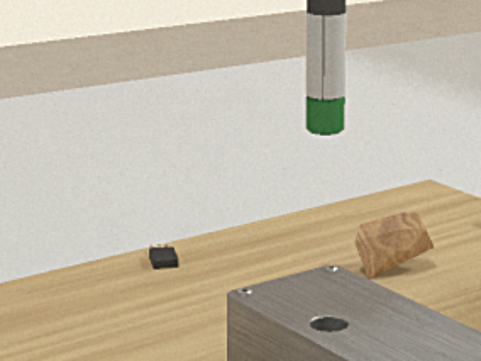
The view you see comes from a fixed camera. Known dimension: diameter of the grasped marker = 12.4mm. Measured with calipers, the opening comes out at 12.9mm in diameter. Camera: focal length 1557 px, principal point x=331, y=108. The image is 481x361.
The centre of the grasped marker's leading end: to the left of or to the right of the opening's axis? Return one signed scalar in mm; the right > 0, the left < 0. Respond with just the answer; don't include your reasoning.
-2
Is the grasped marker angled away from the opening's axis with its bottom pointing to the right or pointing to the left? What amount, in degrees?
0°
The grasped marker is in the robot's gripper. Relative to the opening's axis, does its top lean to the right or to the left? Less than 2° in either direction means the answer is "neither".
neither
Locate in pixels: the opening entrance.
x=328, y=323
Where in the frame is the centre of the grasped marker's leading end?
x=325, y=130
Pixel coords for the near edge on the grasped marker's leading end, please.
x=325, y=135
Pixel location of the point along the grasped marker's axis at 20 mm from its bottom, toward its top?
x=325, y=69
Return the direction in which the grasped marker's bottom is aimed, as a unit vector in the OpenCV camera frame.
[-0.01, 0.97, 0.26]
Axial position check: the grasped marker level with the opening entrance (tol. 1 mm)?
No
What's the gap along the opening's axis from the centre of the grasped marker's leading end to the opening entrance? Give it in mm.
67 mm
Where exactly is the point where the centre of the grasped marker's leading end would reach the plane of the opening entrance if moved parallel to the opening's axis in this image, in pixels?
x=322, y=327
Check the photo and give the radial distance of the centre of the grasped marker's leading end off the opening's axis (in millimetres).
4
